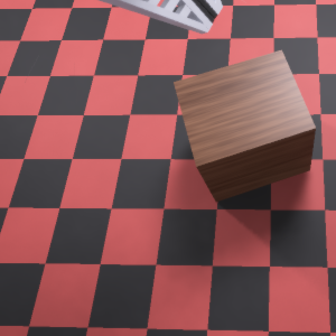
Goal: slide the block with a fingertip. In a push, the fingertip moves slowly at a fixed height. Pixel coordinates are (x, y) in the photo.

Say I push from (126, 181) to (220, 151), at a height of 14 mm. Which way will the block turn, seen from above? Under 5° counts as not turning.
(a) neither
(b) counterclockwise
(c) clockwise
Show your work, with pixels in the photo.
In the photo, it goes mostly right.
The center of mass is at (247, 129). Projected to the push's height, it's at (249, 141).
The push's line passes through the center of mass.
Pushing right, through the center of mass, slides it with almost no turn.
Answer: a
